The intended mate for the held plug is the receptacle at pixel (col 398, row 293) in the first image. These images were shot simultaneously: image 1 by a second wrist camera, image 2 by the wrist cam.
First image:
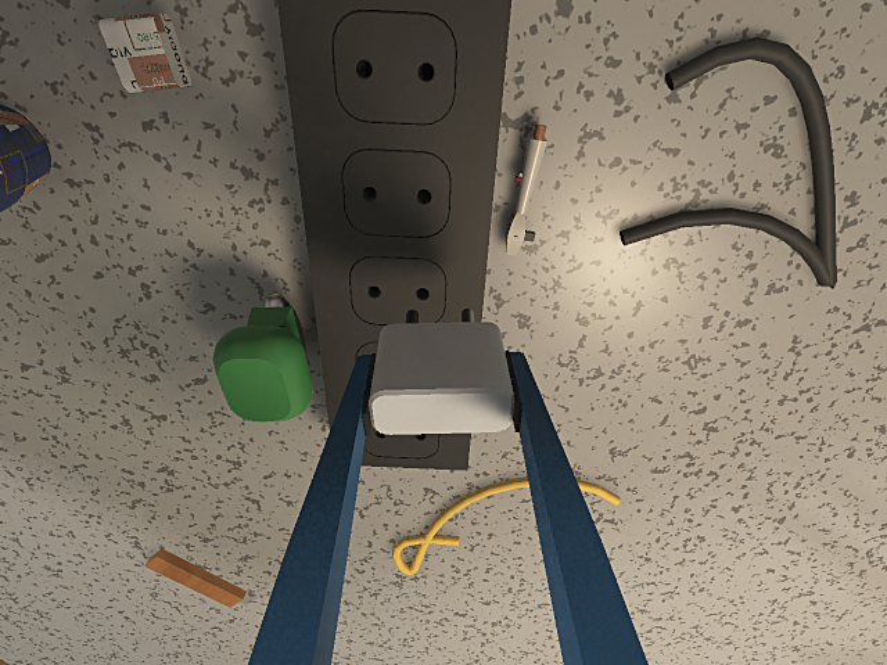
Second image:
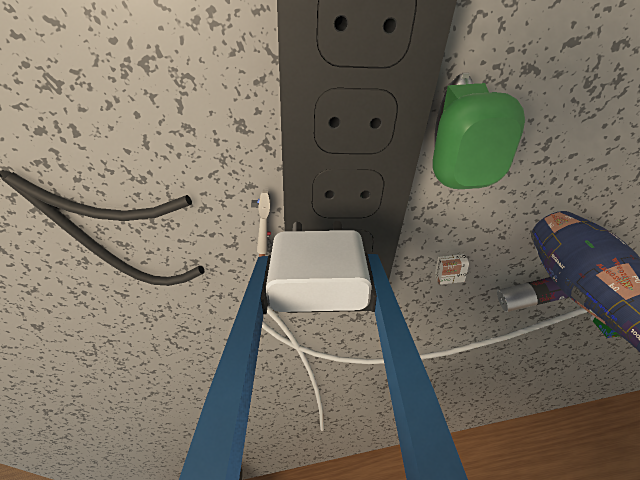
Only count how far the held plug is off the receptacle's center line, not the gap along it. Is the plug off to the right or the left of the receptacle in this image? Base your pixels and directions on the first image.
The right
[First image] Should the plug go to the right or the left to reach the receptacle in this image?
The left
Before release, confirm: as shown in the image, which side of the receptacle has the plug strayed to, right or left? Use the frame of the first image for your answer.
Right
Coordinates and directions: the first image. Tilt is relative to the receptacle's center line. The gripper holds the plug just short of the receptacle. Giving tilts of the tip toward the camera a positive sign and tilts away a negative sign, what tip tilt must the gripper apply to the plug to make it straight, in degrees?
-3°
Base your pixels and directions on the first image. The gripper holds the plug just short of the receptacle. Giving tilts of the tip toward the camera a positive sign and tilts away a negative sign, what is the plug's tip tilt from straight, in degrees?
+3°
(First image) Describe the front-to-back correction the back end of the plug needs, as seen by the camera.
Leaning toward the camera
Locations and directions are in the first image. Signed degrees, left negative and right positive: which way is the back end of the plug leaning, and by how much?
+3°
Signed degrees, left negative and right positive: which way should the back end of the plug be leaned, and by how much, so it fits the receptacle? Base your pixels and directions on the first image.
-3°
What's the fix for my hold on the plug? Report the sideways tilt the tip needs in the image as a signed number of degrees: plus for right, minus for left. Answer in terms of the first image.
3°
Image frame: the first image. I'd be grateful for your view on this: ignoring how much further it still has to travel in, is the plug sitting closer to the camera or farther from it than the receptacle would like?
closer
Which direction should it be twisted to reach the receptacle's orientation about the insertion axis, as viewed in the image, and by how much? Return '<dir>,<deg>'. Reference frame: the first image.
clockwise,3
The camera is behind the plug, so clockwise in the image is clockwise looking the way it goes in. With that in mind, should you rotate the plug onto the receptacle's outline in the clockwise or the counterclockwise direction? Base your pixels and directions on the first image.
Rotate it in the clockwise direction.
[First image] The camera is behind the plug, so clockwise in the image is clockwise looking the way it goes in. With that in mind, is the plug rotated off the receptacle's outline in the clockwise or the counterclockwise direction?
It's rotated off in the counterclockwise direction.
